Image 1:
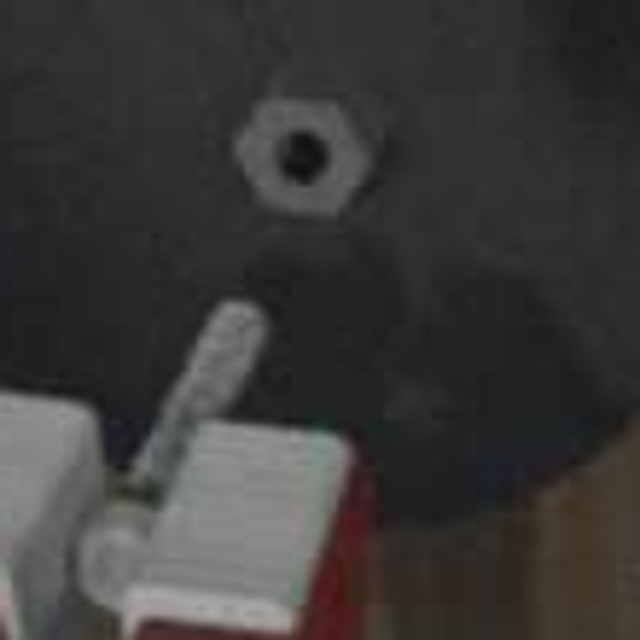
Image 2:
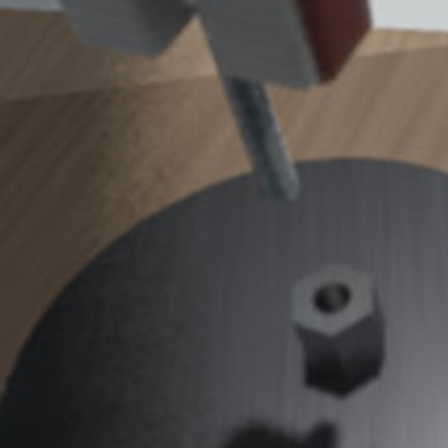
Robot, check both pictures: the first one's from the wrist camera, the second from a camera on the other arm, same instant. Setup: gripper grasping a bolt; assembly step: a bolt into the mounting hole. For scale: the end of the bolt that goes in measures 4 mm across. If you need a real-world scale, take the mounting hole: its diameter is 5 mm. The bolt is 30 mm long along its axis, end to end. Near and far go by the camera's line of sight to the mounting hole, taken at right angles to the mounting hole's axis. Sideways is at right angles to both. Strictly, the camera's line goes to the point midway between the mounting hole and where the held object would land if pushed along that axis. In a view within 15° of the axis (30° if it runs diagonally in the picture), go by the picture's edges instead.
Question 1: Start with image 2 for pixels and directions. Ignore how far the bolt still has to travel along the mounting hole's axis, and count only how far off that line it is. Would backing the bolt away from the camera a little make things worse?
No
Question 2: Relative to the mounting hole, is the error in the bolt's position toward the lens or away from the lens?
Toward the lens
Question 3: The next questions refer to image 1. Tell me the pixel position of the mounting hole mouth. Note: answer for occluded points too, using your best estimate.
(301, 157)
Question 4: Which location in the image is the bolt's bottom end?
(240, 323)
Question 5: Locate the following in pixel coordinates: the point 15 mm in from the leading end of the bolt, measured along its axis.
(184, 437)
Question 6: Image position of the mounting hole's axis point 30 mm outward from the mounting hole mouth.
(204, 350)
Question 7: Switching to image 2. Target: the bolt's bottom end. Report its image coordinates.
(280, 192)
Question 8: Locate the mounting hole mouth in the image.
(332, 298)
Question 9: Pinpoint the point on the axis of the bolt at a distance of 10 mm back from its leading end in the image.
(257, 123)
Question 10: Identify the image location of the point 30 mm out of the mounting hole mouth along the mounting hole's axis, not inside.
(270, 122)
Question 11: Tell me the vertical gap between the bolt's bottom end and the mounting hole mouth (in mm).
22.1
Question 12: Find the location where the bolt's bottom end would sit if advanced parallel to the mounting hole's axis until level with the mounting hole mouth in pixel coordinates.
(325, 314)
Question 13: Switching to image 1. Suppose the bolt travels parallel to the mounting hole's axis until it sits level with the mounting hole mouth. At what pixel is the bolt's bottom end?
(307, 185)
